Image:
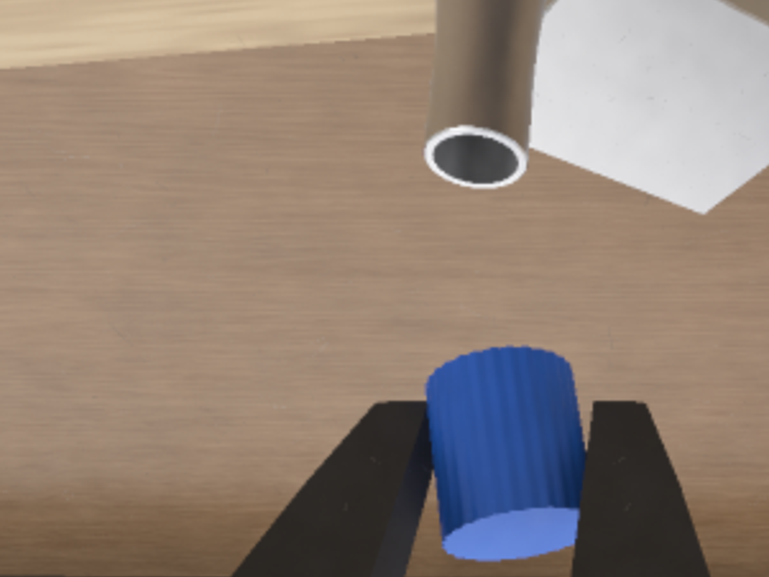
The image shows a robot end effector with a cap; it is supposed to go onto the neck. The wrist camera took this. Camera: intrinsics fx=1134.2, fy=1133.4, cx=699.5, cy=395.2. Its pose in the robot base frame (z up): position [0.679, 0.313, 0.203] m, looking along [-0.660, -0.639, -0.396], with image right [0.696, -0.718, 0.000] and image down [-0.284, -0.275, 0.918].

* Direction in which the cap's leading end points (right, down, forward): [-0.19, -0.90, 0.39]

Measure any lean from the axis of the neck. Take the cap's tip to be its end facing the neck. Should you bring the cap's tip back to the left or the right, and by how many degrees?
The right, 10.8°

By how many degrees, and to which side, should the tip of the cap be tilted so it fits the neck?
10.8° to the right
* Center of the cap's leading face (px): [499, 380]

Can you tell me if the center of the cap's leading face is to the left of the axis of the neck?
No

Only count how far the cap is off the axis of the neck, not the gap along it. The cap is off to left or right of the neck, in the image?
Right

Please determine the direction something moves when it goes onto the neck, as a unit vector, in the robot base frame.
[0.00, 0.00, -1.00]
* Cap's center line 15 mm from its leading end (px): [513, 480]

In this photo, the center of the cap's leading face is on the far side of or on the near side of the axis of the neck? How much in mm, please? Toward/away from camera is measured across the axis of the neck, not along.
Far side, 15.5 mm

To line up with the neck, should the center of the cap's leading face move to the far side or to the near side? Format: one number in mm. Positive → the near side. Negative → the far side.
15.5

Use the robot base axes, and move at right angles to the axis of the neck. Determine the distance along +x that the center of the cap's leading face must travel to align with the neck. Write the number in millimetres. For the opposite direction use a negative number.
10.1
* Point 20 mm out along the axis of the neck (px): [463, 291]
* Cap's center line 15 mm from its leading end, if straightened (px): [491, 483]

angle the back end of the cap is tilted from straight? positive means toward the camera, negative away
+2.8°

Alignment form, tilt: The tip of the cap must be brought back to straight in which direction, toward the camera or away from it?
The tip must be brought back 2.8° toward the camera.
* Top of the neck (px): [475, 160]

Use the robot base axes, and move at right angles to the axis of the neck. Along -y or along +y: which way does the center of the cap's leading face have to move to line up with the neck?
+y

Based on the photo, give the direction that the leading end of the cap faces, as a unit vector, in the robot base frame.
[-0.14, 0.13, -0.98]
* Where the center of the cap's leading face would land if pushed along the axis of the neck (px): [511, 224]
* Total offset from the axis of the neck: 16.5 mm
